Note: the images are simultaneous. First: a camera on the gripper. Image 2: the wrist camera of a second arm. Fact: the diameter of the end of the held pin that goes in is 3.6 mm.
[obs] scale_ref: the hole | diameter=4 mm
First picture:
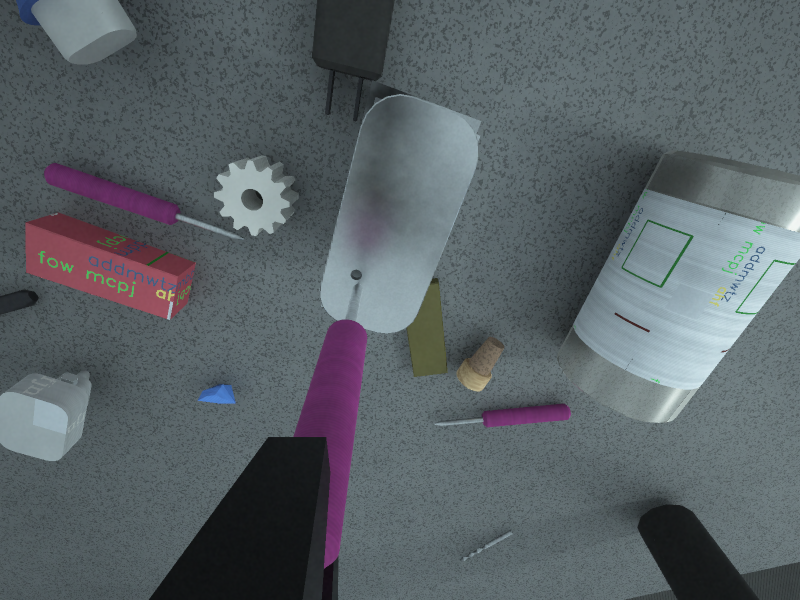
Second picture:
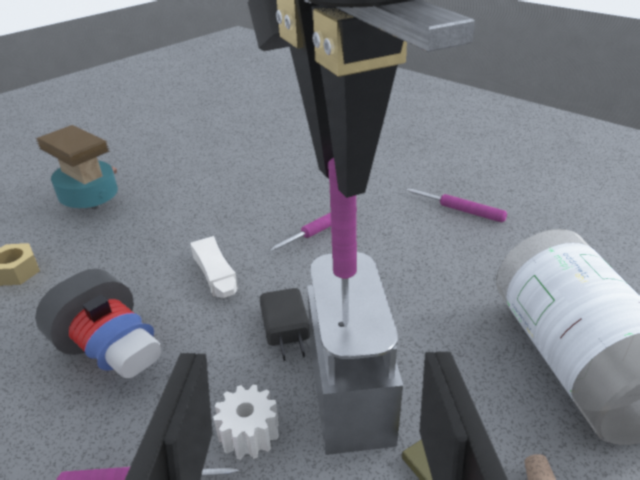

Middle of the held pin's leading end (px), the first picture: [359, 283]
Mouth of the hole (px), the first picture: [356, 274]
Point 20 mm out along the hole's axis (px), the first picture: [351, 299]
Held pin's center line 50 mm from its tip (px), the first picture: [340, 365]
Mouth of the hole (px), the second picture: [341, 324]
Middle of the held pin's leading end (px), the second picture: [346, 327]
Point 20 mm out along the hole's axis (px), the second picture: [341, 294]
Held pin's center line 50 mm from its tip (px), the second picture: [344, 248]
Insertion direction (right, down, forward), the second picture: [0.03, 0.81, 0.59]
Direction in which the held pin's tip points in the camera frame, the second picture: [0.04, 0.81, 0.59]
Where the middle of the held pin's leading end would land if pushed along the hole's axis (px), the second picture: [346, 327]
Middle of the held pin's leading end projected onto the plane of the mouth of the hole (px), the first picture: [359, 282]

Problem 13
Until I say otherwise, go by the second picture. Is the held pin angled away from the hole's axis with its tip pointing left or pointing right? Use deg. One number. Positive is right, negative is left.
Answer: 1

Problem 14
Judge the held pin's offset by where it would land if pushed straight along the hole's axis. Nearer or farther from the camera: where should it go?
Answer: farther

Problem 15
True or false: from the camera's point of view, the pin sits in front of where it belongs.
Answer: True

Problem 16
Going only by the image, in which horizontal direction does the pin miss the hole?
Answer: Rightward

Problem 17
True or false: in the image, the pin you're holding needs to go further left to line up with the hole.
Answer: True

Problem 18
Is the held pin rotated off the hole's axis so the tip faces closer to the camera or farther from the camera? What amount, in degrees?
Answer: 0°

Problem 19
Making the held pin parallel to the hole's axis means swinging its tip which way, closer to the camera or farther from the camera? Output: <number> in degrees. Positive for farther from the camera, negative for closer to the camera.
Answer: 0

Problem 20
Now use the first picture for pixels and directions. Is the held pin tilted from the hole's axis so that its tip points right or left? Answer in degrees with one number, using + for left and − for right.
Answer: -1

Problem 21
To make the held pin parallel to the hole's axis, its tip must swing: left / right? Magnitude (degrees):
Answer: Left, 1°
